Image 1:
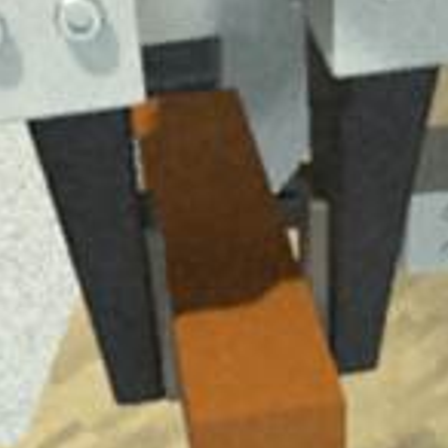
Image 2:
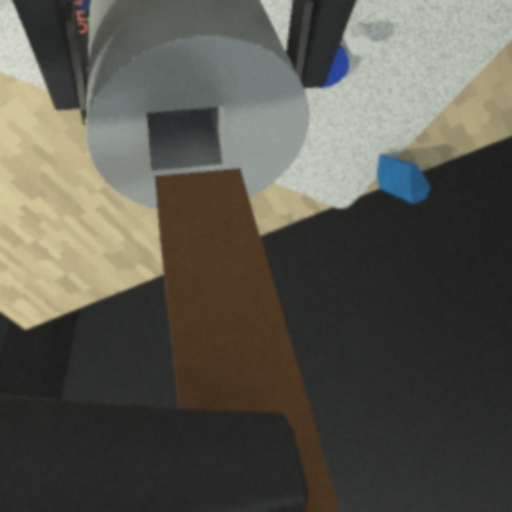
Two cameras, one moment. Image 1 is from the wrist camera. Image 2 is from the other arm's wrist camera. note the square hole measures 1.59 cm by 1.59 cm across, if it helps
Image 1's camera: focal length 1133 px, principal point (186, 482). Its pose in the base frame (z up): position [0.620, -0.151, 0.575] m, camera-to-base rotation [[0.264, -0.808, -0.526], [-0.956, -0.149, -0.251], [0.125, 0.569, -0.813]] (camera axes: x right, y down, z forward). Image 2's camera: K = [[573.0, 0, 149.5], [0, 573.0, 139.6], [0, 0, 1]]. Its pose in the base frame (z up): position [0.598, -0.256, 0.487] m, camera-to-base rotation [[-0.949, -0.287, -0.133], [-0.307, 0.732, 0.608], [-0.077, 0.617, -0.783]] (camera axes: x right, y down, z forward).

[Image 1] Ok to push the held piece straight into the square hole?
Yes. It's lined up and straight, so guide it straight in.
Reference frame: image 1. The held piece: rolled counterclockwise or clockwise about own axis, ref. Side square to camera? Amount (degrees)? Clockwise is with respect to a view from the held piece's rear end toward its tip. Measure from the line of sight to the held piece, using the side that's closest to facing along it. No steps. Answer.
Clockwise, 8°
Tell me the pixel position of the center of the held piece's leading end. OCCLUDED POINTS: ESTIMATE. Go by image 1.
(188, 142)
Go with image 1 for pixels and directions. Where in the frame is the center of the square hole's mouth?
(175, 89)
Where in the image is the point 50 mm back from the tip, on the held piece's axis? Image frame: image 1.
(239, 340)
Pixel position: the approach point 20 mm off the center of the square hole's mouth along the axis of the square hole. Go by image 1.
(190, 147)
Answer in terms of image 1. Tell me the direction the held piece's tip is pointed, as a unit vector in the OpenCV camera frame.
[-0.12, -0.68, 0.72]
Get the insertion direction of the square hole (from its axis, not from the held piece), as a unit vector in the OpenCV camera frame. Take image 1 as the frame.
[-0.12, -0.68, 0.72]
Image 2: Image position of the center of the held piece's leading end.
(197, 202)
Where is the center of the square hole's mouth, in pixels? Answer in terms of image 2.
(186, 139)
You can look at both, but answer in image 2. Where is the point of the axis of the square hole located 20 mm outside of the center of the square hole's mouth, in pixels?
(199, 207)
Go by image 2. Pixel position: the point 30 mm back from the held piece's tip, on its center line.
(225, 347)
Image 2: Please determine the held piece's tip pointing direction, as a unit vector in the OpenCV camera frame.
[-0.07, -0.63, 0.78]
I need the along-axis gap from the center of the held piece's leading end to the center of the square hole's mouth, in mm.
18.5 mm
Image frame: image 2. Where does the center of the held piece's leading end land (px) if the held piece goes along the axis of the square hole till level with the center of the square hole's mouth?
(186, 140)
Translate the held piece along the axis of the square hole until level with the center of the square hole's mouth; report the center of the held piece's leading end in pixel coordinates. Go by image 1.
(174, 90)
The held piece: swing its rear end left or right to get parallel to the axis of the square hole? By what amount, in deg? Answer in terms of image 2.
0°
